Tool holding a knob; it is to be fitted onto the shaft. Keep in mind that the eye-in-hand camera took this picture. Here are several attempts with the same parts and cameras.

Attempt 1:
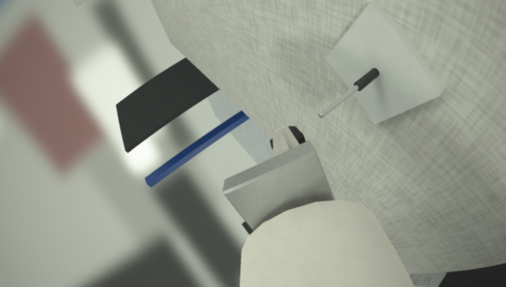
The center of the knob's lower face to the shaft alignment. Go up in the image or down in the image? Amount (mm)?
Up, 1.7 mm

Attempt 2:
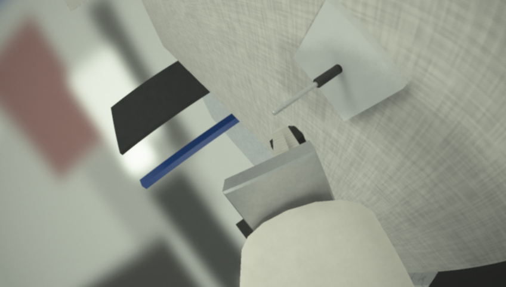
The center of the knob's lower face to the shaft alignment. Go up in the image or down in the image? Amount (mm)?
Up, 27.8 mm

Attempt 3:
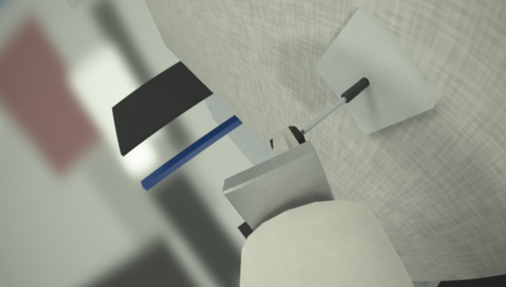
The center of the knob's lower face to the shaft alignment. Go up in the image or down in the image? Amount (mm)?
0.0 mm
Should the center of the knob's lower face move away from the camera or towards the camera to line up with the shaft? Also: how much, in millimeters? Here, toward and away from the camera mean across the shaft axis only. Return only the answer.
0.0 mm
